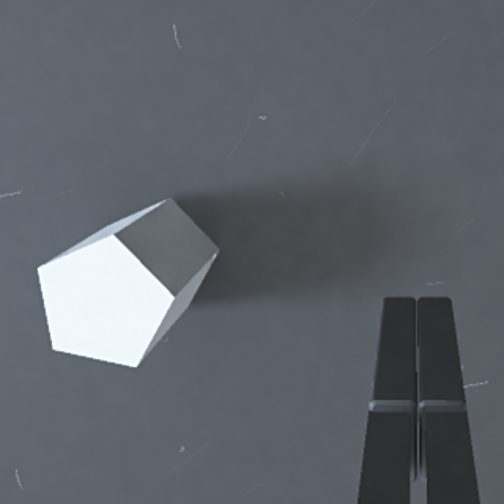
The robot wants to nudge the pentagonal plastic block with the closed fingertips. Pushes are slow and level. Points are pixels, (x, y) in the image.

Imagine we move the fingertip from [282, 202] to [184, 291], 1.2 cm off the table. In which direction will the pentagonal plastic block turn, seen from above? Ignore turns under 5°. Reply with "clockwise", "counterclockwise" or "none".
clockwise
